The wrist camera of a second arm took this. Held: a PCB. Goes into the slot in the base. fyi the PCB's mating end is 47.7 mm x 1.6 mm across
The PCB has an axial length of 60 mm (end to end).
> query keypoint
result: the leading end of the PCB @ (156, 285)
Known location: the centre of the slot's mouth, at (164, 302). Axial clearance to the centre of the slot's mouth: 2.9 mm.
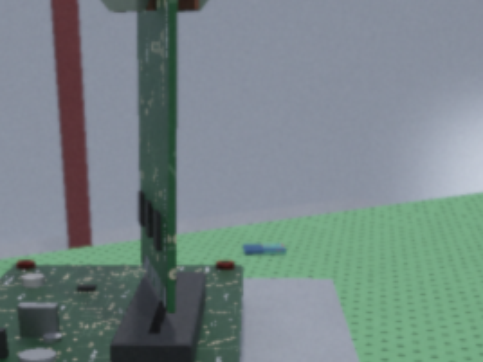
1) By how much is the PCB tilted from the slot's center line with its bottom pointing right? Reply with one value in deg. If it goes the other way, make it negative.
-1
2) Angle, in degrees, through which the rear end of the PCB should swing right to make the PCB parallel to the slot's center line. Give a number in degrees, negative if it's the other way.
-1
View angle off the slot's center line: 76°
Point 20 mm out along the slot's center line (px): (163, 203)
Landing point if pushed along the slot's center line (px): (156, 299)
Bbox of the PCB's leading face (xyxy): [140, 263, 175, 313]
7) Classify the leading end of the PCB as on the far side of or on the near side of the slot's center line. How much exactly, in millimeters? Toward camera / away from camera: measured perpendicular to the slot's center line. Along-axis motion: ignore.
3.3 mm to the far side
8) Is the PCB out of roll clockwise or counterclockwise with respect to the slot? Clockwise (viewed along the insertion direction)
Counterclockwise
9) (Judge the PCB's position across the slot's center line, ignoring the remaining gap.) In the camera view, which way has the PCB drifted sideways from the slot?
To the left
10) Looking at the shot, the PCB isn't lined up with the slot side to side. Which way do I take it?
Right
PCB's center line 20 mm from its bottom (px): (155, 185)
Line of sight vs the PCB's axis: 77°
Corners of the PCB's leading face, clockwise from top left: (140, 263), (147, 263), (175, 312), (167, 313)
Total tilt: 1°
